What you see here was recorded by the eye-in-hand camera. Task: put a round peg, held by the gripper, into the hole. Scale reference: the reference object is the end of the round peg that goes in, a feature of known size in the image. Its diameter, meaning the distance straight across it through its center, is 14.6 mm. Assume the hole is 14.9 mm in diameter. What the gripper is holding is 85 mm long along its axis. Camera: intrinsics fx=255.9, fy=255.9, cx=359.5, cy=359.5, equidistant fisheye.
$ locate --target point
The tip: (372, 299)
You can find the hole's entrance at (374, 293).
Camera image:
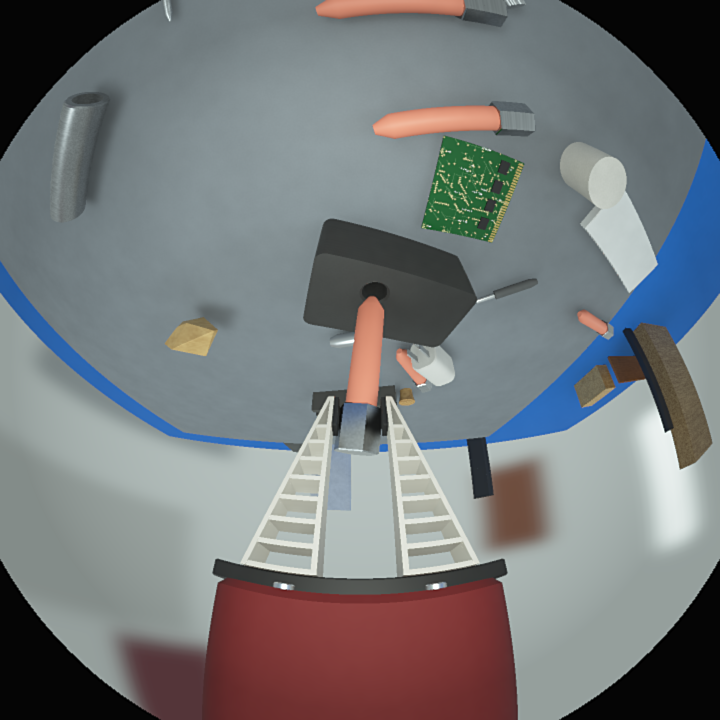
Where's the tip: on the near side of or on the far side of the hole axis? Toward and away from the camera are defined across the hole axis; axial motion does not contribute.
far side

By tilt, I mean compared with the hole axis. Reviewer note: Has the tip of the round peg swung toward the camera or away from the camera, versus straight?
The tip has swung 6° toward the camera.

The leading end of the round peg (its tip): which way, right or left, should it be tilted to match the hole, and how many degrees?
Left, 7°

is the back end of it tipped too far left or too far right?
left
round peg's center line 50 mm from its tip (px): (363, 380)
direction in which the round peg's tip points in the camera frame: [0.11, -0.89, 0.45]
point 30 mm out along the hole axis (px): (377, 333)
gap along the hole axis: 1.9 mm
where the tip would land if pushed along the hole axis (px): (372, 297)
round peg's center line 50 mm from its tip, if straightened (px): (375, 375)
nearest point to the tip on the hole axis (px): (374, 295)
